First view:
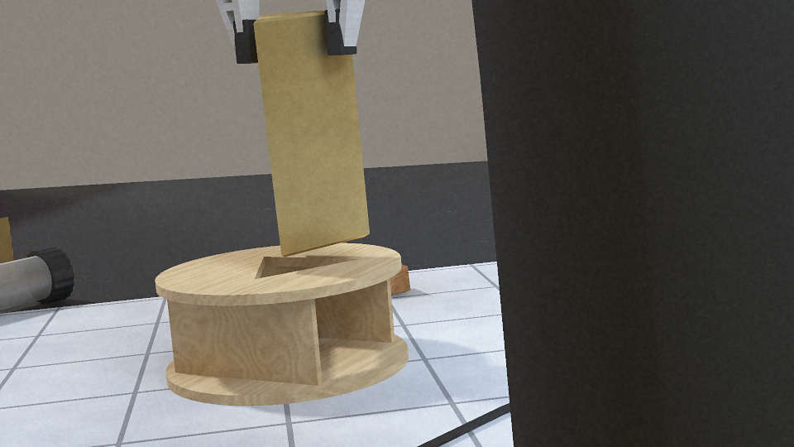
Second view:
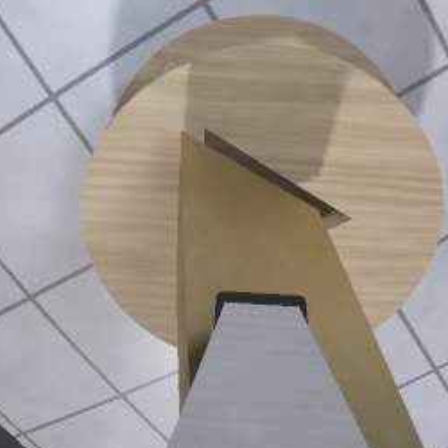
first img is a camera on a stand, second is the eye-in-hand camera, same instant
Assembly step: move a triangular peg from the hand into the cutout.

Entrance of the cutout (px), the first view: [292, 264]
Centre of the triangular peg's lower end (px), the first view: [312, 242]
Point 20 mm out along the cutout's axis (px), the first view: [288, 217]
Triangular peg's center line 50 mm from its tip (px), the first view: [299, 124]
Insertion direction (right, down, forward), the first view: [0.08, 0.98, 0.16]
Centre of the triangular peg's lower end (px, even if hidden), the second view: [225, 206]
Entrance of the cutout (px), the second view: [251, 214]
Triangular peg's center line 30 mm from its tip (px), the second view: [235, 268]
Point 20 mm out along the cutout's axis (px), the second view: [253, 253]
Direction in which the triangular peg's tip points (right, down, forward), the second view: [-0.11, -0.31, 0.95]
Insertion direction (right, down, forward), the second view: [-0.02, -0.33, 0.94]
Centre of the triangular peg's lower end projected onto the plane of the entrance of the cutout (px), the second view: [225, 192]
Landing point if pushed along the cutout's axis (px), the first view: [314, 261]
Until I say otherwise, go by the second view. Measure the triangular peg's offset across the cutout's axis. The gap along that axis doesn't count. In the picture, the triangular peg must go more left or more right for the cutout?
More right
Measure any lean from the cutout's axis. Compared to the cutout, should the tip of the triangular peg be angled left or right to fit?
Right.
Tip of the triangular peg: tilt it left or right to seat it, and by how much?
Right by 5°
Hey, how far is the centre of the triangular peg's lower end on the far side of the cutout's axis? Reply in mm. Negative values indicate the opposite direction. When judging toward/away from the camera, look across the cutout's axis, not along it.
-6.7
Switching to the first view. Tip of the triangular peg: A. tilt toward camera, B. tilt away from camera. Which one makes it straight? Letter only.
A
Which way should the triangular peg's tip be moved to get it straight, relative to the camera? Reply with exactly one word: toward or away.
toward
